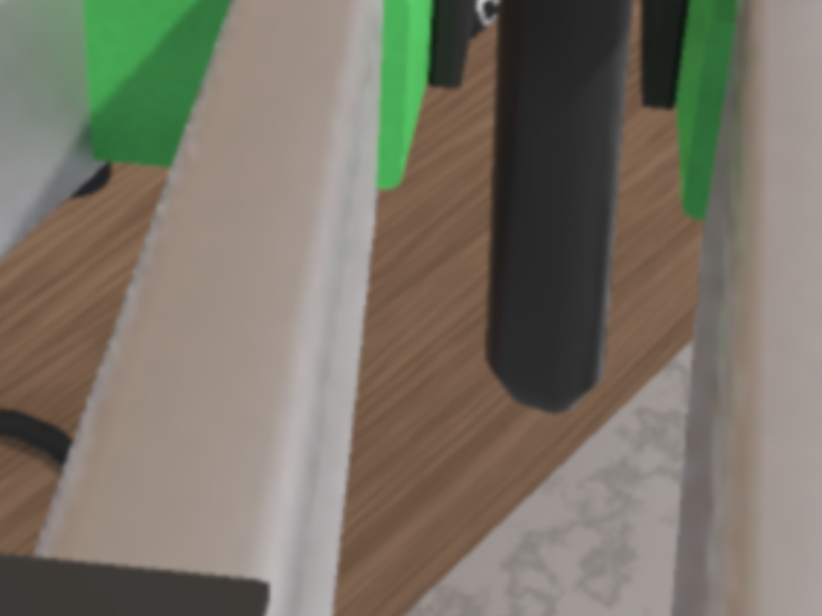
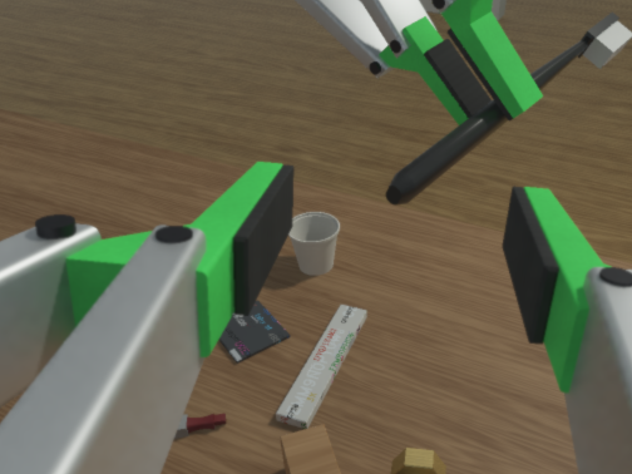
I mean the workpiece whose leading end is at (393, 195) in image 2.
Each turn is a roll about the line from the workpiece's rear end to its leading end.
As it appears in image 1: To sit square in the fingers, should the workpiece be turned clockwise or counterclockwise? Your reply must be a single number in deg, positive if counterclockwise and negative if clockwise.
17
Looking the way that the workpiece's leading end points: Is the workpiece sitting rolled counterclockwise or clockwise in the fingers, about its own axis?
clockwise
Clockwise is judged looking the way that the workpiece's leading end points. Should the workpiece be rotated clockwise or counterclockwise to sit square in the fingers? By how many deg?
17° counterclockwise
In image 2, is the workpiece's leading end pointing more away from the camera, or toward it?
toward
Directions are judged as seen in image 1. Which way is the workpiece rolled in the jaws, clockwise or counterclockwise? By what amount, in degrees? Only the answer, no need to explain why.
17° clockwise
